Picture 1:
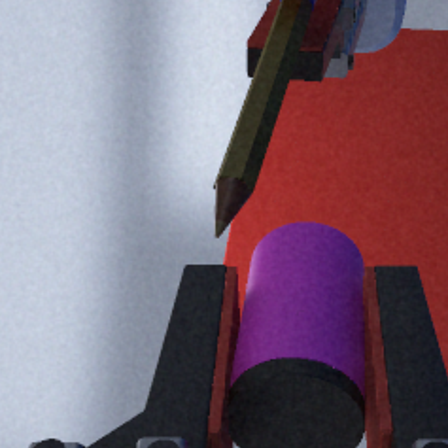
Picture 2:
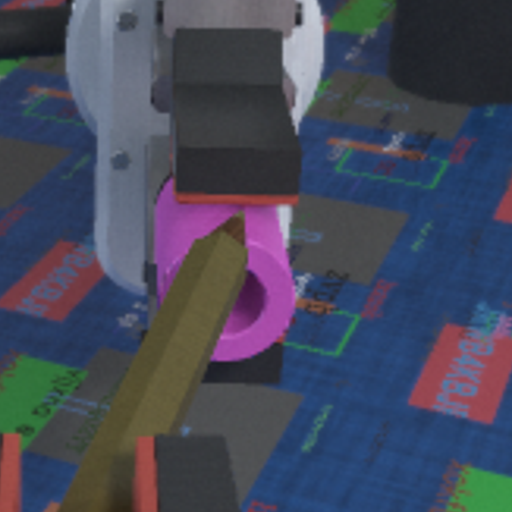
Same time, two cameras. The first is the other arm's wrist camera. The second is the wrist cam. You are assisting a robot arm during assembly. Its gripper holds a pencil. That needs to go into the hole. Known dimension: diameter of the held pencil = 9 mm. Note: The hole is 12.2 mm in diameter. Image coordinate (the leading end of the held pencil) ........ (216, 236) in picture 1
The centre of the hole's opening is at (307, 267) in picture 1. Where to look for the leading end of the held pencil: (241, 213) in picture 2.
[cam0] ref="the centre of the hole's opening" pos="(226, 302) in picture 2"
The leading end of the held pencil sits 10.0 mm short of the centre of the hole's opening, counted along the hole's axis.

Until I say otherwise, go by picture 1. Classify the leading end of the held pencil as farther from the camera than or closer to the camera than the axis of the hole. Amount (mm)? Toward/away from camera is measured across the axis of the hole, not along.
Farther, 3 mm

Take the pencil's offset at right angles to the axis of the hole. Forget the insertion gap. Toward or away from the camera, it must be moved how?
Toward the camera

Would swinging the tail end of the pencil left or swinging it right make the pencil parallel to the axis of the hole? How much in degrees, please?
Left, 6 degrees

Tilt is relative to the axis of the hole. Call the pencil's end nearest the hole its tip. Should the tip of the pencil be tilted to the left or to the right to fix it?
The tip should be tilted to the right.

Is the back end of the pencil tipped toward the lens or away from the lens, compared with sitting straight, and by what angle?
Toward the lens, 17°

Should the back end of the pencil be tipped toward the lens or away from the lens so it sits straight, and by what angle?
Away from the lens, 17°

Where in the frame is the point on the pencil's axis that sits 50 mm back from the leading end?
(271, 77)

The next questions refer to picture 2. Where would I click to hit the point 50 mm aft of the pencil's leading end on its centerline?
(146, 415)

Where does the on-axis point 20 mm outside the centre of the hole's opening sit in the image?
(233, 360)

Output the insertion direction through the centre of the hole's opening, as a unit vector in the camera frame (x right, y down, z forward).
[0.07, -0.50, 0.86]

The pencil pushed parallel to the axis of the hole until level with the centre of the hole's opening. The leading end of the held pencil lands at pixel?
(237, 189)

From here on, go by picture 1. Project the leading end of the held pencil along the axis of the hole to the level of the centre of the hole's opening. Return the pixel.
(210, 265)
